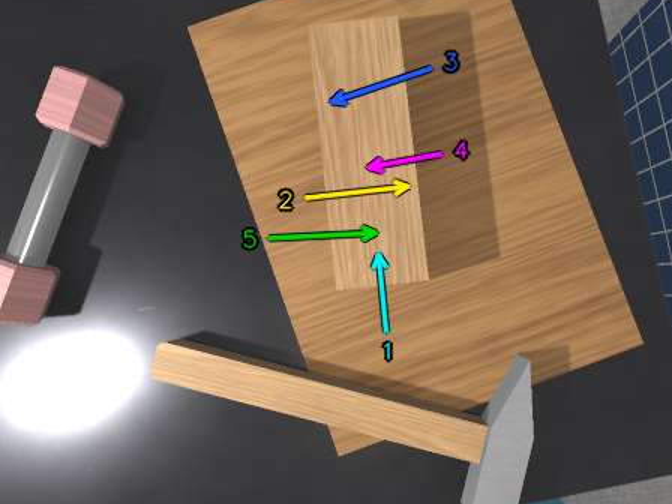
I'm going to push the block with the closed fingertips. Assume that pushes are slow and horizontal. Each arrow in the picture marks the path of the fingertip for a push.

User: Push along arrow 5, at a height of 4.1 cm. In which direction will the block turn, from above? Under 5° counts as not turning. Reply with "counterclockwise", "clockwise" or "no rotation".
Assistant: counterclockwise
